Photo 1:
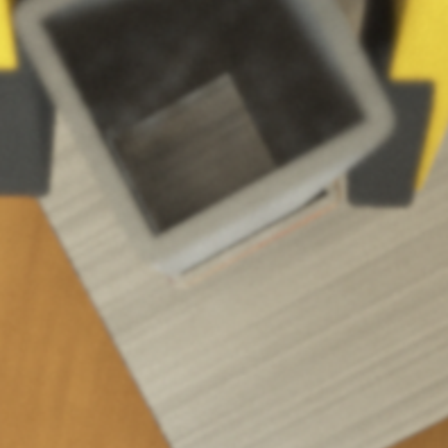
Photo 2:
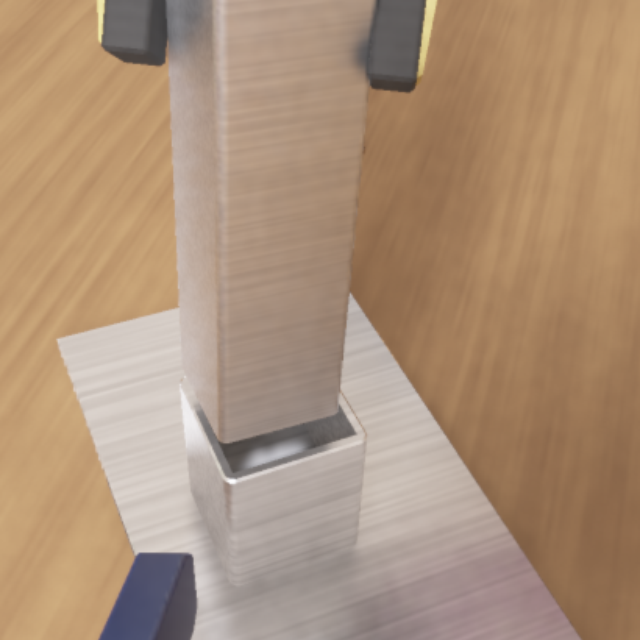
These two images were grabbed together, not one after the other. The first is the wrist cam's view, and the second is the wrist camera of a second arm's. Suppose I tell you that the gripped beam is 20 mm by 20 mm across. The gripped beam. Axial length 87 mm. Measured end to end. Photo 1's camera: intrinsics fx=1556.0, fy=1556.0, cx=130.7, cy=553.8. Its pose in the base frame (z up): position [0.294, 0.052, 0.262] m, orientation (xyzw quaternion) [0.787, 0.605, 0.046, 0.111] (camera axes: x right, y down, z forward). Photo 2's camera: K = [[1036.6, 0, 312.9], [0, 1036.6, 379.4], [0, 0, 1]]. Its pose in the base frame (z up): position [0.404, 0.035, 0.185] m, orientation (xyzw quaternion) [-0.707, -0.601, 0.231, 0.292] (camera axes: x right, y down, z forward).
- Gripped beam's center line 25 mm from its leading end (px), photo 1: [200, 150]
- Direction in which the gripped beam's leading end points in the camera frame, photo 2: [-0.05, 0.73, 0.68]
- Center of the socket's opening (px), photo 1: [215, 160]
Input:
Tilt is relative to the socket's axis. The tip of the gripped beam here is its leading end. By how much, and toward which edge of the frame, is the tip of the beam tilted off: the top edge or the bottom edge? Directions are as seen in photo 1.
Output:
4° toward the bottom edge
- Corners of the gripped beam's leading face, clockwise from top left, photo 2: [179, 362], [292, 335], [341, 413], [220, 445]
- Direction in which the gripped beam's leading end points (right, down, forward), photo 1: [0.04, -0.17, 0.99]
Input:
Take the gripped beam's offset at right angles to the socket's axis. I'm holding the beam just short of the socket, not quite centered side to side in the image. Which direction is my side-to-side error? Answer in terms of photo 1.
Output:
Leftward.
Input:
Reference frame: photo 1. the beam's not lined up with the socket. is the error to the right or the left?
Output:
to the left
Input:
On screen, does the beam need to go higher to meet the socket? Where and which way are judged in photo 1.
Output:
Yes
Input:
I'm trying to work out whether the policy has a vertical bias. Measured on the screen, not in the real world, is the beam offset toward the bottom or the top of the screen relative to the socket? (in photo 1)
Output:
Bottom
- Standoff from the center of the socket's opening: 5.8 mm
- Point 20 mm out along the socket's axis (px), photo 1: [213, 157]
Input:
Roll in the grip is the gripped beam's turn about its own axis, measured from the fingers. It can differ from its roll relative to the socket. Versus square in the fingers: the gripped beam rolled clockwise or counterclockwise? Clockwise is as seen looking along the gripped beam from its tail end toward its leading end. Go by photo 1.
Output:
Counterclockwise
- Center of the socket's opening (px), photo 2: [271, 407]
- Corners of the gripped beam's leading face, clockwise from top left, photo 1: [89, 135], [233, 54], [308, 202], [166, 280]
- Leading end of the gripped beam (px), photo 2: [258, 387]
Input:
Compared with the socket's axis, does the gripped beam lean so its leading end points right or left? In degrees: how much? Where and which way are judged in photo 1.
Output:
1° left
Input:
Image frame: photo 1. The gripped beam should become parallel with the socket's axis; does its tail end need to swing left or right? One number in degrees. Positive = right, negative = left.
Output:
-1
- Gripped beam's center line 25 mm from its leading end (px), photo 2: [261, 259]
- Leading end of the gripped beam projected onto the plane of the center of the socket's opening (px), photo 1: [200, 169]
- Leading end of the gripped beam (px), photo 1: [199, 169]
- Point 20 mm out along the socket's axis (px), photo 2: [270, 317]
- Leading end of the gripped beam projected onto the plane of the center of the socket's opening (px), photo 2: [259, 411]
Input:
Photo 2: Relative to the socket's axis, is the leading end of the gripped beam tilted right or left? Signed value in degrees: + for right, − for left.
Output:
-2
